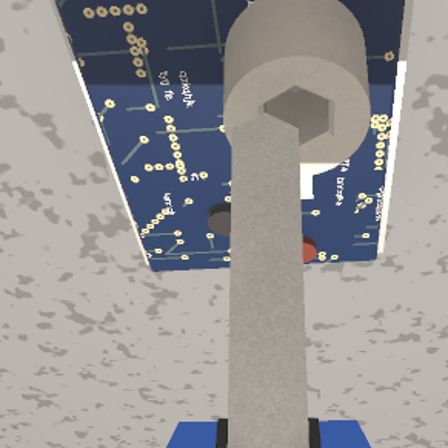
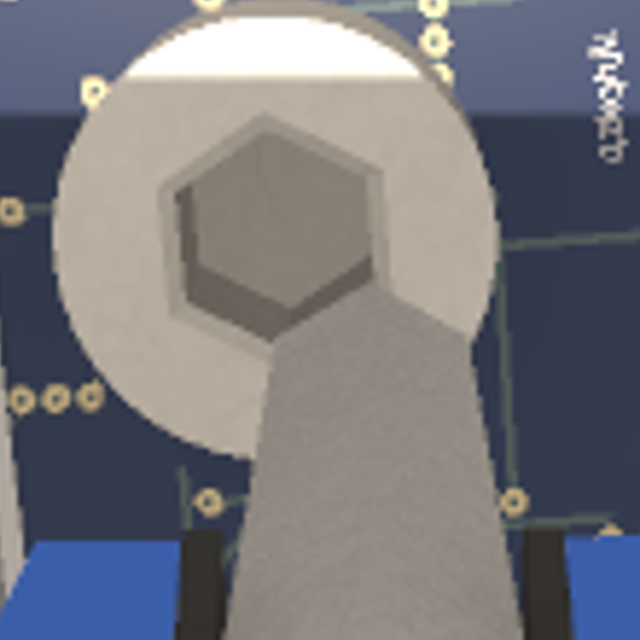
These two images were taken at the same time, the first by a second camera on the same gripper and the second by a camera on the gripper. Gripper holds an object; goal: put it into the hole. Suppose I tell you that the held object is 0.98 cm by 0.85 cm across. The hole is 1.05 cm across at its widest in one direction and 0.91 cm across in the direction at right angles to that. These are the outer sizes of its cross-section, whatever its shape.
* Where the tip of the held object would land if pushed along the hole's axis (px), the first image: [265, 91]

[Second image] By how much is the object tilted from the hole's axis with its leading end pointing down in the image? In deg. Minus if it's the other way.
0
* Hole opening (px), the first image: [296, 122]
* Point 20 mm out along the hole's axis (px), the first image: [300, 235]

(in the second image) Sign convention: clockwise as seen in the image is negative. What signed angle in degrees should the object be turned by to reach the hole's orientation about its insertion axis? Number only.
4

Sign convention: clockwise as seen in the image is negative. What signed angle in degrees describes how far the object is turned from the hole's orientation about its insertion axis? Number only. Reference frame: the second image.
-4
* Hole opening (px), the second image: [275, 243]
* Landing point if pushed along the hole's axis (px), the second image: [371, 350]

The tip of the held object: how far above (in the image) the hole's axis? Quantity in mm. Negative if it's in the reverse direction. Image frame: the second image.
-5
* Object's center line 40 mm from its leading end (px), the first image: [267, 415]
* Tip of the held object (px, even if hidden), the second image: [371, 388]
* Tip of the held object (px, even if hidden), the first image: [265, 140]

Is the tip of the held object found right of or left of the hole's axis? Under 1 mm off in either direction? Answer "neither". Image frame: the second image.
Right

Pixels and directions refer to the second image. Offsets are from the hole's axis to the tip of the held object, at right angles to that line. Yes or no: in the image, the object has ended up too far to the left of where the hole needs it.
No
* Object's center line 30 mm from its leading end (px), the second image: [373, 573]
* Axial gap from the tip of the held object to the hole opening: 9 mm
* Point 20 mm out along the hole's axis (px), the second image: [259, 321]

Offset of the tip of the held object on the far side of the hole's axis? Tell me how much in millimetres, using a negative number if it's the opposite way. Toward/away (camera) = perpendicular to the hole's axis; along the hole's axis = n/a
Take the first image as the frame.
-5

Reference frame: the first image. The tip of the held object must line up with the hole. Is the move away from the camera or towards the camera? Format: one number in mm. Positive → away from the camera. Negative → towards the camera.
5
